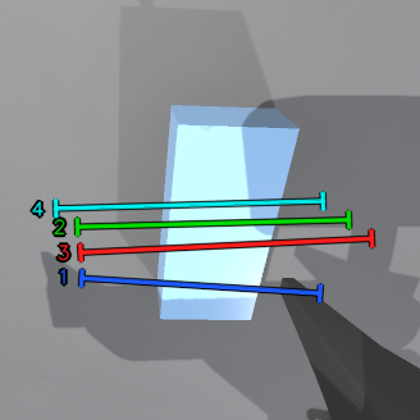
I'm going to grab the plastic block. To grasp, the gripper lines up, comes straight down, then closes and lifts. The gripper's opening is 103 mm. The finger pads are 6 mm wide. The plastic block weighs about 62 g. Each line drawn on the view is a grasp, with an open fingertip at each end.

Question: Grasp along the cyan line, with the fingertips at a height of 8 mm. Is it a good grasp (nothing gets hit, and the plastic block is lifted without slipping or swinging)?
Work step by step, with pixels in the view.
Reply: Open fingertips: [55, 208] and [323, 201]
Way in: clear.
The fingers overlap it by 13 mm from their tips.
Width at the pads: 37 mm
Once gripped, the pads press on it head-on.
Weight: about 62 g
Center of mass: [213, 220], 6 mm horizontally from the middle of where it's gripped
The pads can hold that.
Answer: Yes.
